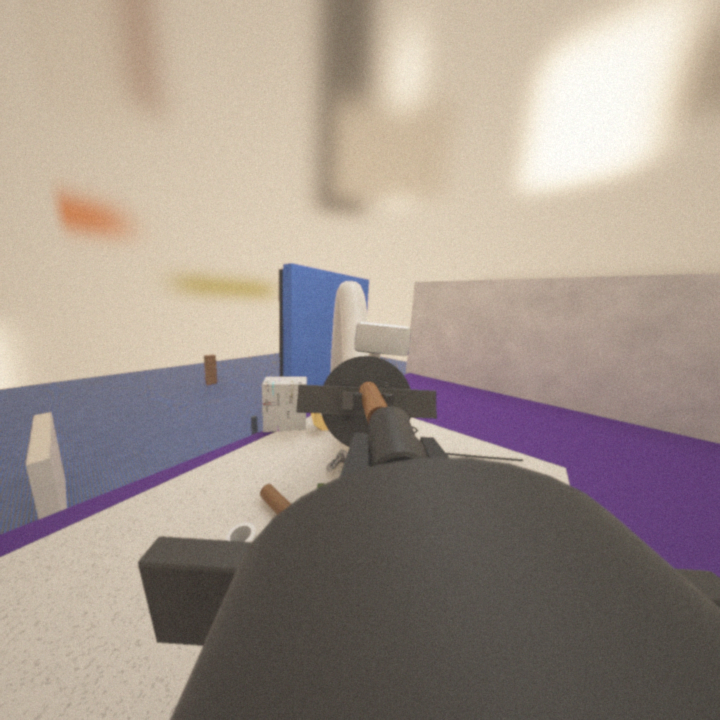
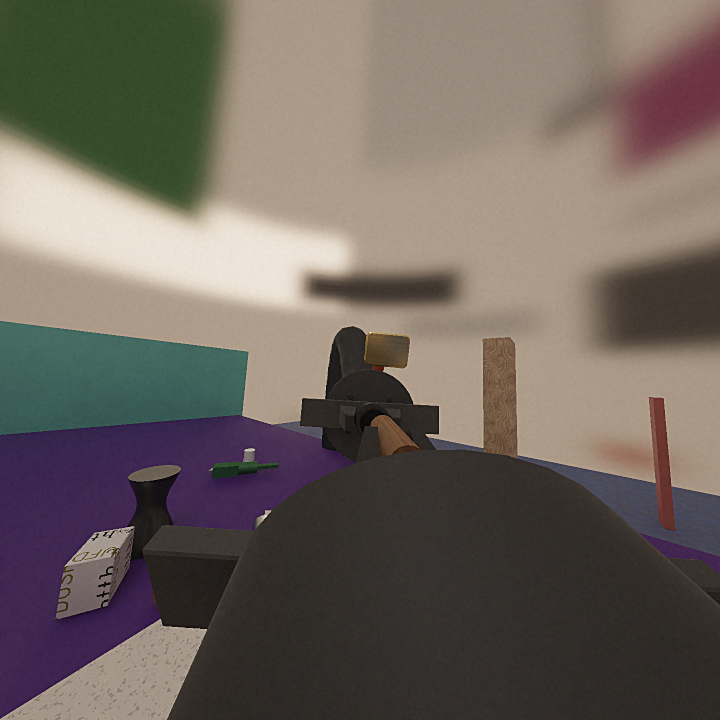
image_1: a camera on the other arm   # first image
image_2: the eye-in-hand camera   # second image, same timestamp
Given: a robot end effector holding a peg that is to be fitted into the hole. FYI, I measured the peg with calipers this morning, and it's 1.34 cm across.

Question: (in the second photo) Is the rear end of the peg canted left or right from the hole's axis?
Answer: right
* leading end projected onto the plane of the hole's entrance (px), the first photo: (380, 425)
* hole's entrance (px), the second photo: (373, 424)

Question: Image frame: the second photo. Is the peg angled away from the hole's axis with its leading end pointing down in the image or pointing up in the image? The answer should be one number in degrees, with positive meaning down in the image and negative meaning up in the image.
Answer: -7
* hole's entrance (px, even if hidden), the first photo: (389, 425)
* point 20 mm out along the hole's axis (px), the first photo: (385, 406)
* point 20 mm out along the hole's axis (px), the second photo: (376, 429)
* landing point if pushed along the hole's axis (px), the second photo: (381, 425)
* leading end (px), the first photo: (379, 418)
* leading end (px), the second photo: (382, 427)
